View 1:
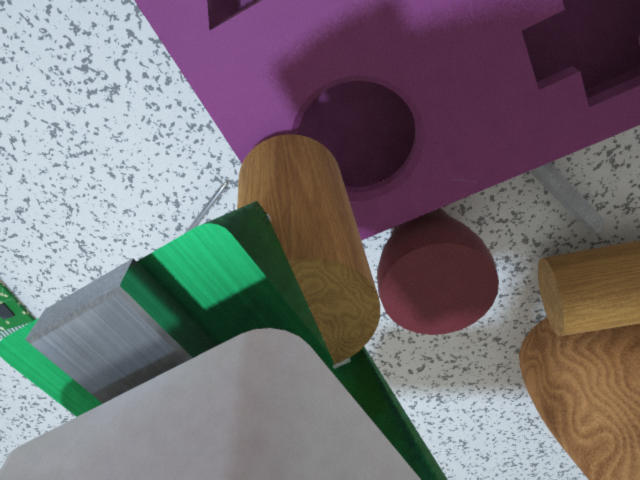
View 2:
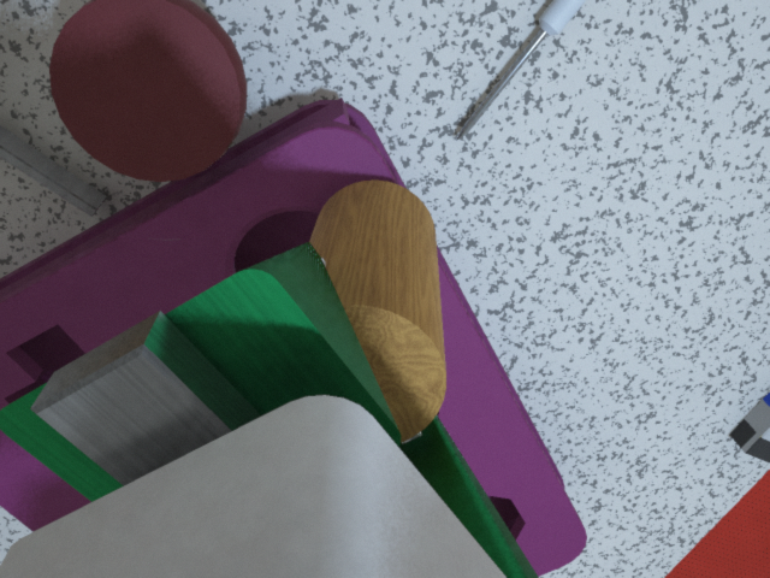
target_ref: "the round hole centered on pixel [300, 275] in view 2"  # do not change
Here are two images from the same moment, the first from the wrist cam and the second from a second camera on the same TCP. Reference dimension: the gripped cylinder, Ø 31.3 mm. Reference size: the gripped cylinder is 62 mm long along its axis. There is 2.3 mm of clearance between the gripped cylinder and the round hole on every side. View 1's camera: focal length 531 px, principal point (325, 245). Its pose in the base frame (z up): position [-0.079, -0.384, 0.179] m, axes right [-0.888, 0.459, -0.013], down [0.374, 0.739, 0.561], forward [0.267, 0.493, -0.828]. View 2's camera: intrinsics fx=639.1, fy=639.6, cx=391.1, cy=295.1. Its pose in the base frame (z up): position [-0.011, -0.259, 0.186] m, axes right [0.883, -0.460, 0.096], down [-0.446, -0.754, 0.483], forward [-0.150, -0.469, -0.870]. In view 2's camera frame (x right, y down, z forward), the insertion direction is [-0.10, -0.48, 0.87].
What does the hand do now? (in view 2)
Swing the gripped cylinder's back end 7 degrees right, pivoting on its tip. Shift the gripped cylinder 20.3 mm left and 11.6 mm away from the camera. Then push it straight in.

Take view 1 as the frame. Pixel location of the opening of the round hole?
(357, 142)

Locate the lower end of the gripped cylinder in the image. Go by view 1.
(289, 182)

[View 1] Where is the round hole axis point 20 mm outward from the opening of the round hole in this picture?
(360, 172)

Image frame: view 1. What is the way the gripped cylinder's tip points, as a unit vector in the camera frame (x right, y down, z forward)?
[-0.11, -0.56, 0.82]

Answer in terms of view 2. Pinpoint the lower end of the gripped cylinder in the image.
(375, 238)

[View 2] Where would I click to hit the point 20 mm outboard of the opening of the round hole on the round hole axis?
(297, 313)

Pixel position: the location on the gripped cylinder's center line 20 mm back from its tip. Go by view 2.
(370, 273)

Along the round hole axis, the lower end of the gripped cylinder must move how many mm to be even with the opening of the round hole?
3.5 mm

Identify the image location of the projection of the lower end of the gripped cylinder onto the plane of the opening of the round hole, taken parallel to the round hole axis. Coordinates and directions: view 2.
(374, 232)

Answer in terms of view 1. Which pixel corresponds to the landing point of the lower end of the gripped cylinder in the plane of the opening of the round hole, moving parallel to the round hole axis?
(290, 177)

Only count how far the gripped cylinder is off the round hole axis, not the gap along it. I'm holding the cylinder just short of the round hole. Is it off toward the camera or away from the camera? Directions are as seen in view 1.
It's off away from the camera.

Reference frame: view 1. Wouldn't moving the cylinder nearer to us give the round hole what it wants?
Yes
